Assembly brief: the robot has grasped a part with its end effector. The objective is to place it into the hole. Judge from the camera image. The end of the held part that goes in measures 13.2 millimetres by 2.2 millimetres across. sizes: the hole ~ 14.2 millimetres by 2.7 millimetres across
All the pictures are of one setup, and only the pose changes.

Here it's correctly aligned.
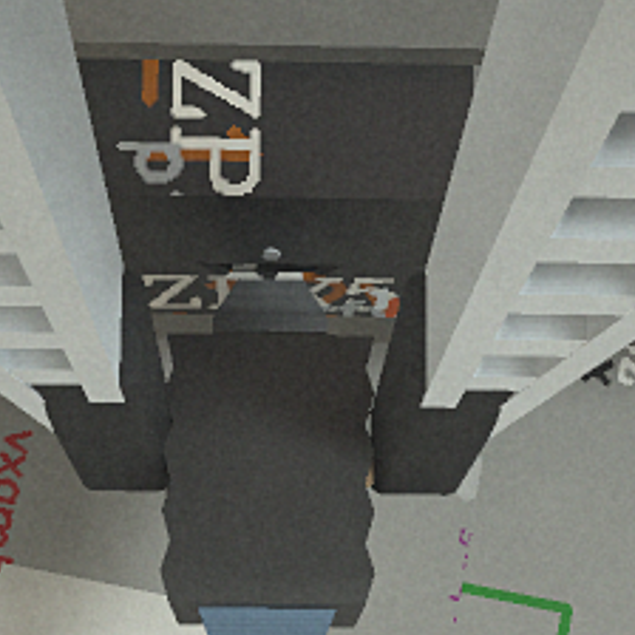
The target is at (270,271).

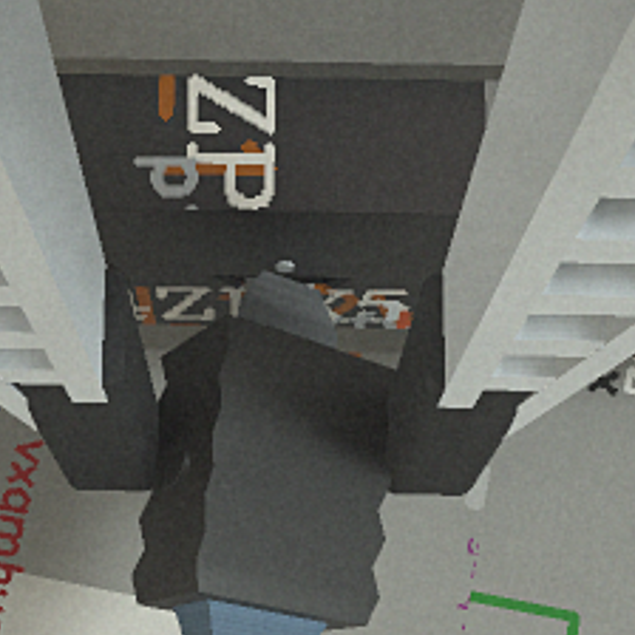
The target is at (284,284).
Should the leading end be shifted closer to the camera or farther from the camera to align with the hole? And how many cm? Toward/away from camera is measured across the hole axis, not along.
Farther, 0.19 cm

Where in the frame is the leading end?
(289,281)

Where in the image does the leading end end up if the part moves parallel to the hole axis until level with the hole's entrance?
(289,276)

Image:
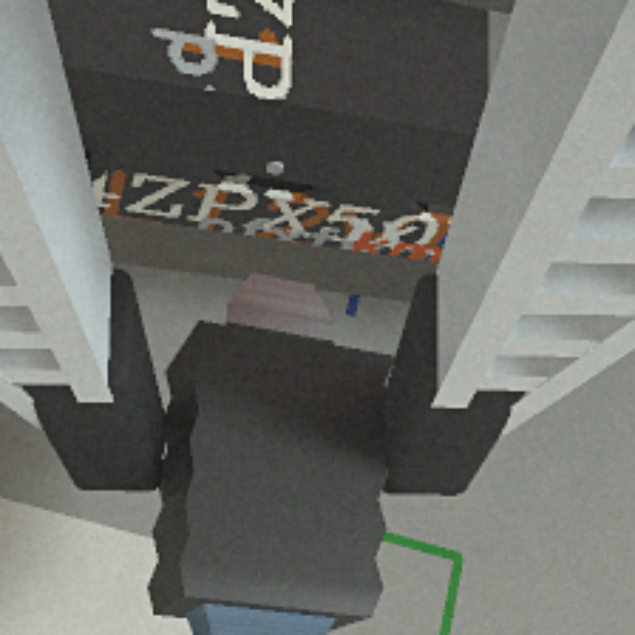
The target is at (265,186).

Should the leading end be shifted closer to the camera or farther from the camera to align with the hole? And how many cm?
Farther, 0.03 cm

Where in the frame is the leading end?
(281,281)

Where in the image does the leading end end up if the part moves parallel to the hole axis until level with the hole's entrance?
(284,186)

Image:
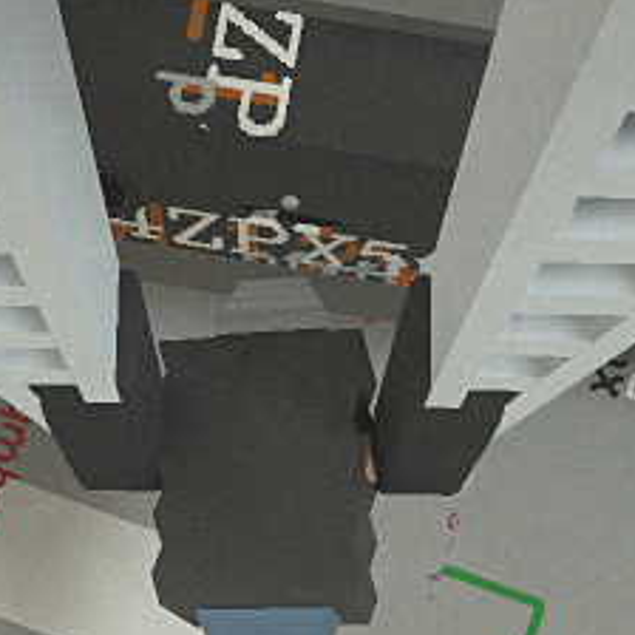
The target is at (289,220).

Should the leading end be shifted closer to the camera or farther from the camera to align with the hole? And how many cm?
Farther, 0.52 cm

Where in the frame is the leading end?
(273,281)

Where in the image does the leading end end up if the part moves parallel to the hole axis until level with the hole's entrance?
(288,198)

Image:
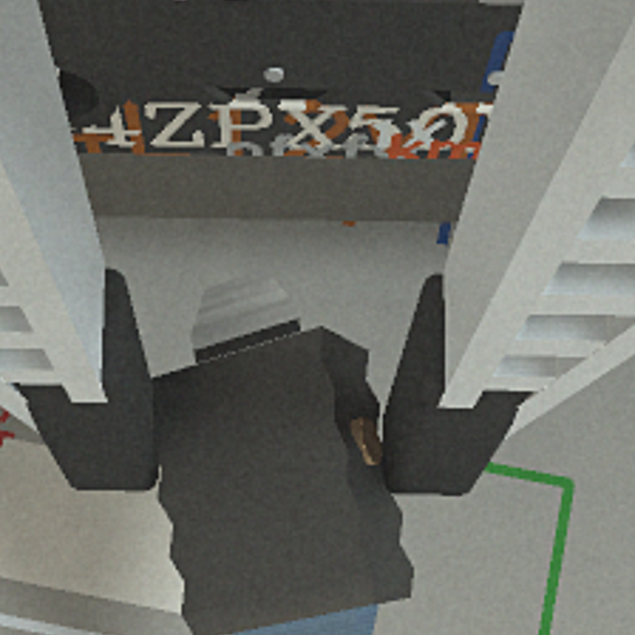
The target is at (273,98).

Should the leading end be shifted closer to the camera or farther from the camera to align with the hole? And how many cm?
Closer, 0.06 cm

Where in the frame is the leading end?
(237,280)

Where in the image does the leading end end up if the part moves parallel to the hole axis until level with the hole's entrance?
(240,100)

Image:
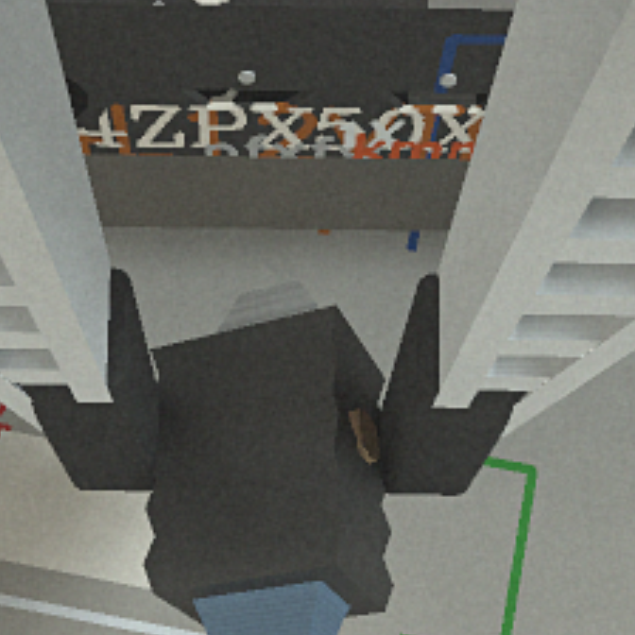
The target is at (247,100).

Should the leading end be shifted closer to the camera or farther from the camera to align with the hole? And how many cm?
Farther, 0.52 cm

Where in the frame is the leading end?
(270,290)

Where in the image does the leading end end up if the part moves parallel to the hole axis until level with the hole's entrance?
(272,73)

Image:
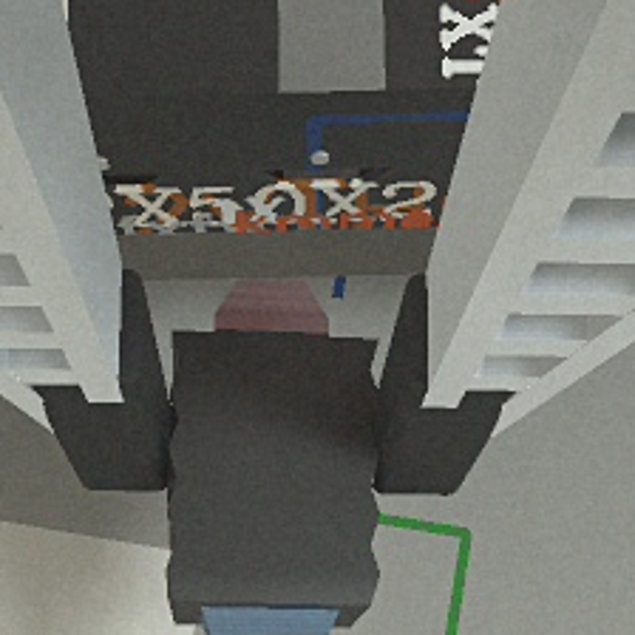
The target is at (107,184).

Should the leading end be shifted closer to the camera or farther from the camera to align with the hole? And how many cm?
Farther, 0.18 cm

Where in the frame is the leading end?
(271,281)

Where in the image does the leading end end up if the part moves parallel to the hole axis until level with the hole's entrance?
(270,180)

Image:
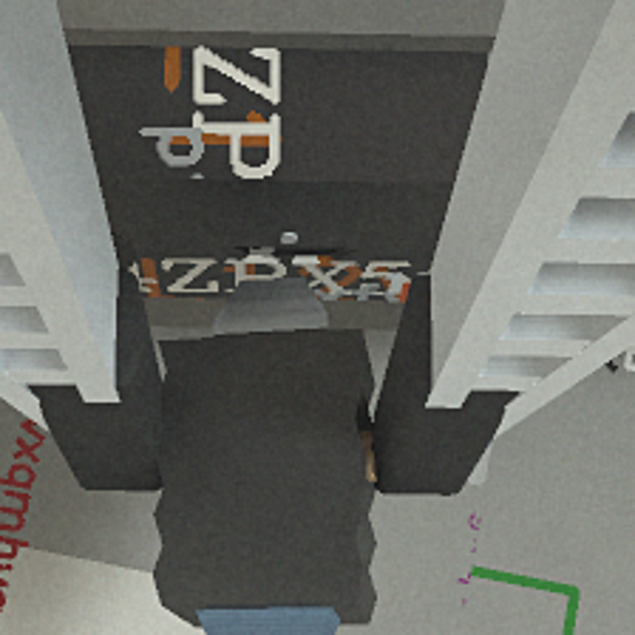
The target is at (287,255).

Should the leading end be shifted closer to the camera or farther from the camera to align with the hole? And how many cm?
Farther, 0.26 cm

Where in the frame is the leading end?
(272,281)

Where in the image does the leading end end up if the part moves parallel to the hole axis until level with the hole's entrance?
(272,245)
